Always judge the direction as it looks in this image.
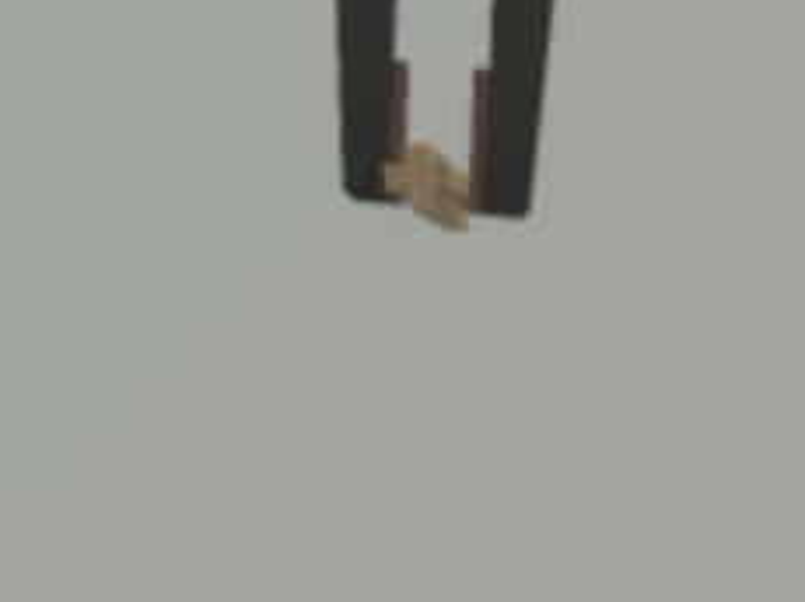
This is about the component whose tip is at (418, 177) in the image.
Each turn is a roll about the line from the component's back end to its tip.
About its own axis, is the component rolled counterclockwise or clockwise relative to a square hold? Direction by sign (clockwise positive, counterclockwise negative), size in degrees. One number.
-7
